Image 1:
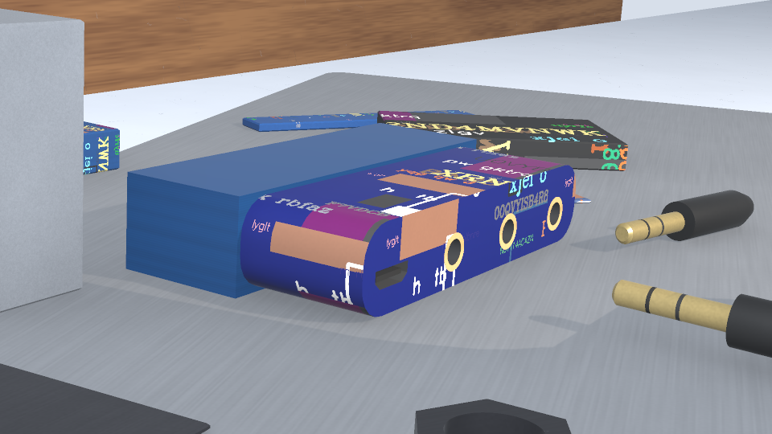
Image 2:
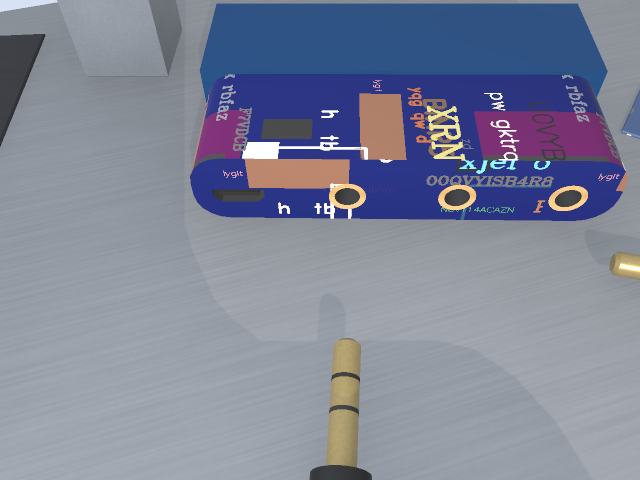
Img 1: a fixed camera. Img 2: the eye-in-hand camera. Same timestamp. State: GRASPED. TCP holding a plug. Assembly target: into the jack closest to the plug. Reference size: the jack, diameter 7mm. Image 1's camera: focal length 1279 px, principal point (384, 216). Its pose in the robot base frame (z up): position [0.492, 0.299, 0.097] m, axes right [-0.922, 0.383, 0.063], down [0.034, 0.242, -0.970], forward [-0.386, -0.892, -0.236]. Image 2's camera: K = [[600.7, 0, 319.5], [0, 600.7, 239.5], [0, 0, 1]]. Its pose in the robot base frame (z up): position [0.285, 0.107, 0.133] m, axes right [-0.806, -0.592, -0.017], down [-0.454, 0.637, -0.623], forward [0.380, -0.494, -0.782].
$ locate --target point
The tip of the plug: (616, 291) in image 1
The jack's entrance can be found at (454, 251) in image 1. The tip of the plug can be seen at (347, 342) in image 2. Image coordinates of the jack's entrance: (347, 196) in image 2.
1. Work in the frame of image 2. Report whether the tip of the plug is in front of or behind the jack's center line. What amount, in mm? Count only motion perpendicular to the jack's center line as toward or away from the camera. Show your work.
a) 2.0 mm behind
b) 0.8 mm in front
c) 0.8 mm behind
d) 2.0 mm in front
Image 2: leading end at (347, 342), jack at (347, 196)
Image 1: leading end at (616, 291), jack at (454, 251)
Let g be the gap along the axis, d the offset away from image 2's camera, and s the offset to the right in image 2
s ≈ 0.0 mm
In image 2 it looks 33.7 mm out along the axis: 0.74 g + 0.68 d = 33.7
In image 1 it looks 0.8 mm across the axis (down is positive): 0.95 d - 0.31 s = 0.8
Solving: g = 44.8 mm, d = 0.8 mm
So: c
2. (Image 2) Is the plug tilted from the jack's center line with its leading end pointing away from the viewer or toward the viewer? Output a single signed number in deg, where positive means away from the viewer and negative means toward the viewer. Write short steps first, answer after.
Leading end at (347, 342)
20 mm back along its center line: (343, 426)
If it were straight, that would be at (347, 426)
The difference has a component of 0.1 px away from the viewer
At about 1.8 px/mm, that's 0.1 / 1.8 = 0.1 mm
Its back end leans asin(0.1 / 20) = 0° that way
So: 0
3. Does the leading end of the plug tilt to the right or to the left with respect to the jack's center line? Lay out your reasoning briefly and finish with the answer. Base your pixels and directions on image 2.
Leading end at (347, 342)
20 mm back along its center line: (343, 426)
If it were straight, that would be at (347, 426)
The difference has a component of 4.1 px to the left
At about 4.75 px/mm, that's 4.1 / 4.75 = 0.9 mm
Its back end leans asin(0.9 / 20) = 3° that way, so its leading end points to the right
So: right
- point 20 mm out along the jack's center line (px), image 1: (523, 267)
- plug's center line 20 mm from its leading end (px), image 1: (694, 310)
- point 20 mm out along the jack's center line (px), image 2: (347, 254)
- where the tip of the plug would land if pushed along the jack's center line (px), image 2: (347, 198)
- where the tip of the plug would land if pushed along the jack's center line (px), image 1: (454, 255)
